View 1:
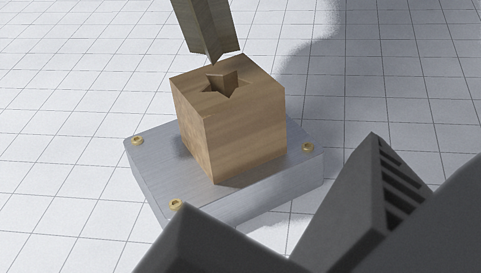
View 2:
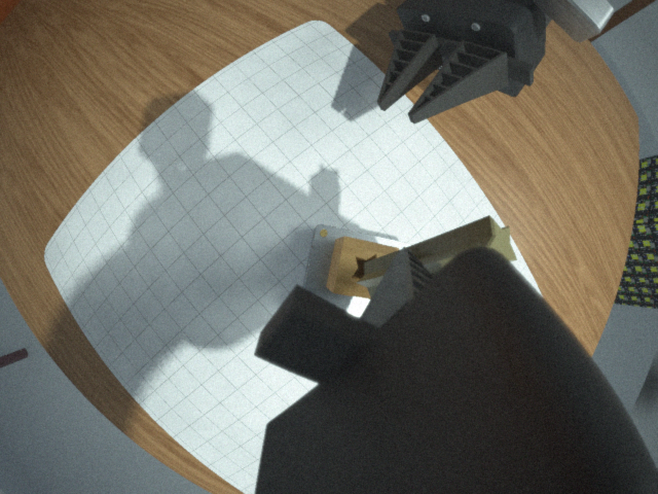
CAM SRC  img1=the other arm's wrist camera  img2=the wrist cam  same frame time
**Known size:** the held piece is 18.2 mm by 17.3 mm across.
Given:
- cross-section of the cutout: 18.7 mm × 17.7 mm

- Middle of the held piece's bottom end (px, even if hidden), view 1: [216, 46]
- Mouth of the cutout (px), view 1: [224, 82]
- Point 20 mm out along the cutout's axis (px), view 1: [218, 32]
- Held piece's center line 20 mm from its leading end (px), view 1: [203, 4]
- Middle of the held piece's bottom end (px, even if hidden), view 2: [372, 280]
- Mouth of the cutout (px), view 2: [367, 270]
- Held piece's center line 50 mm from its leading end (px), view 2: [447, 260]
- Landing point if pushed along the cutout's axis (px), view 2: [365, 278]
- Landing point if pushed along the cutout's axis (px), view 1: [220, 77]
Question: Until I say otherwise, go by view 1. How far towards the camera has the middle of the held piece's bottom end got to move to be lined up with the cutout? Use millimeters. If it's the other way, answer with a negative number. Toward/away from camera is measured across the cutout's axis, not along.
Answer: 4
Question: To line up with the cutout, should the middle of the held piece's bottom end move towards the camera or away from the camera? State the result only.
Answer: Towards
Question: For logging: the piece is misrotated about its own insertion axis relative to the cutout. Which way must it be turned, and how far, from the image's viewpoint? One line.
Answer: counterclockwise 18 degrees
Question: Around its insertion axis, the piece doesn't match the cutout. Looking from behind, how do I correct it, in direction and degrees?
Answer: Counter-clockwise by 18°
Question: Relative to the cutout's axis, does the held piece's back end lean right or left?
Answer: Left
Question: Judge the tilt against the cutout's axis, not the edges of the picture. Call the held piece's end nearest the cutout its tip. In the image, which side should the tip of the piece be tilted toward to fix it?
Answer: Left
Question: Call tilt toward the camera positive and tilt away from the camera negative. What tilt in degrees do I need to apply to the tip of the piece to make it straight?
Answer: +19°
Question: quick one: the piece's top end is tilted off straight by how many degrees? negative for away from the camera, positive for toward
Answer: +19°
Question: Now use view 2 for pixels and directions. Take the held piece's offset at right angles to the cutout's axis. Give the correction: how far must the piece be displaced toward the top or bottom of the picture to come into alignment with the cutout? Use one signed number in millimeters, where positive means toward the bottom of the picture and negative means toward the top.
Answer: -4 mm
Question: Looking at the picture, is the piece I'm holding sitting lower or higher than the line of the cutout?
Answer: lower
